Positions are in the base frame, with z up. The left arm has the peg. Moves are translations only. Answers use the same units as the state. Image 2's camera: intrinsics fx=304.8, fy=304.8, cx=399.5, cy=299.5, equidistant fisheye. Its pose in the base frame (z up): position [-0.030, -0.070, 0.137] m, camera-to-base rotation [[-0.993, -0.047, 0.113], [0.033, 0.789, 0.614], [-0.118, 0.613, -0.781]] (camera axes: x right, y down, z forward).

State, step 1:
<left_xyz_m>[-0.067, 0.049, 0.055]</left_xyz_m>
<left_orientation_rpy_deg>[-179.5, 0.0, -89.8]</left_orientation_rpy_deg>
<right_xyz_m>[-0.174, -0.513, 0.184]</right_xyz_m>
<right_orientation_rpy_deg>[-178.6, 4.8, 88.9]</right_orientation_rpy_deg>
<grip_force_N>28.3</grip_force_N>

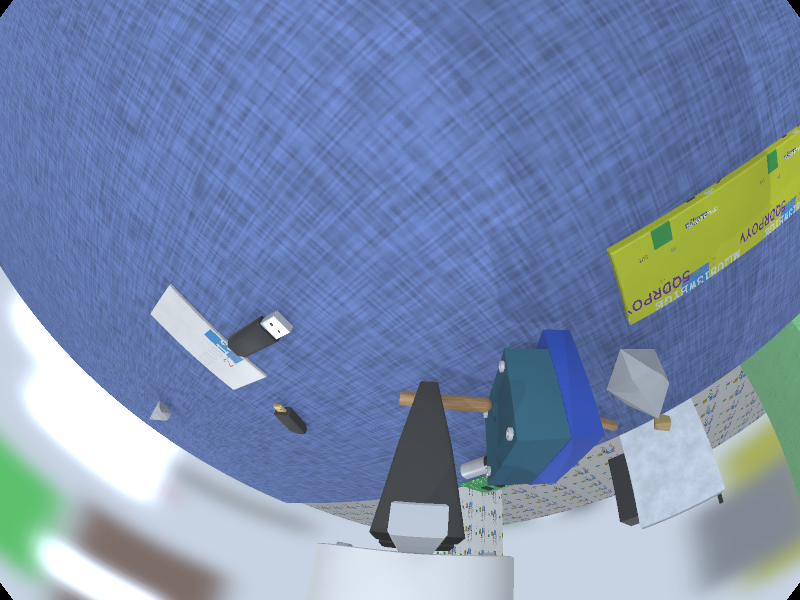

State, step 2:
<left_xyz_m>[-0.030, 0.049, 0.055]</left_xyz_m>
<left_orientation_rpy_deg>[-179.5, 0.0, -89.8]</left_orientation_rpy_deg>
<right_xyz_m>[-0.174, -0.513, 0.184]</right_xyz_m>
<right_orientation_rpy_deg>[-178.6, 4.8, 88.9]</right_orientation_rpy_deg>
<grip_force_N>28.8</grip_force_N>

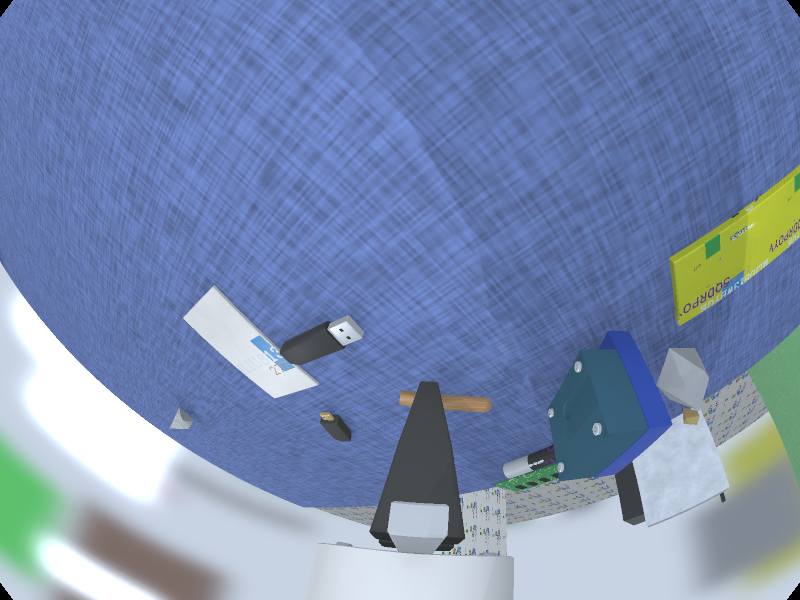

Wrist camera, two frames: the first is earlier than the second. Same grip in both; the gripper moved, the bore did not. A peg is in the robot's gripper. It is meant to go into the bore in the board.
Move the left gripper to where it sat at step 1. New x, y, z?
[-0.067, 0.049, 0.055]
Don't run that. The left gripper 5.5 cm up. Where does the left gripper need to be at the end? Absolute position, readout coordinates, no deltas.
[-0.030, 0.049, 0.110]
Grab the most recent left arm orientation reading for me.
[-179.5, 0.0, -89.8]
